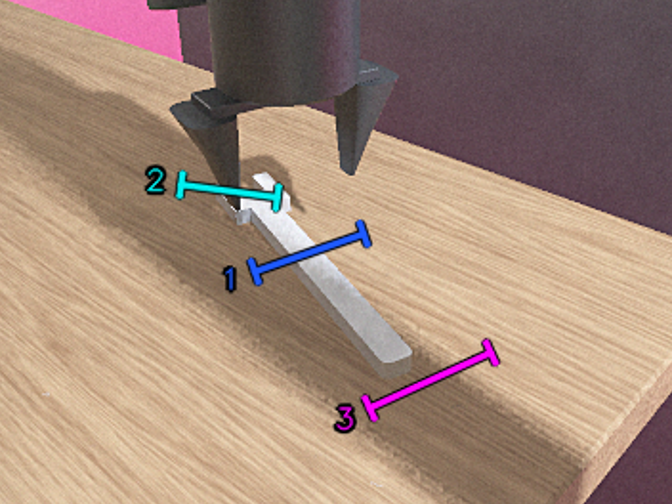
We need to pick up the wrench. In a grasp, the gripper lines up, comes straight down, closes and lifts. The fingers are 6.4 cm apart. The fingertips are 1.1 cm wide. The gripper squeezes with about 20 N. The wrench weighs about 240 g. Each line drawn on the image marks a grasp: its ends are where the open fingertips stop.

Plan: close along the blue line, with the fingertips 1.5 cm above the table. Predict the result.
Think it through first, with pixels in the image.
Open fingertips: (254, 271) and (363, 233)
Way in: clear.
Between the pads: nothing. They close 0.5 cm short of it.
Answer: The fingers miss it, and close on air.
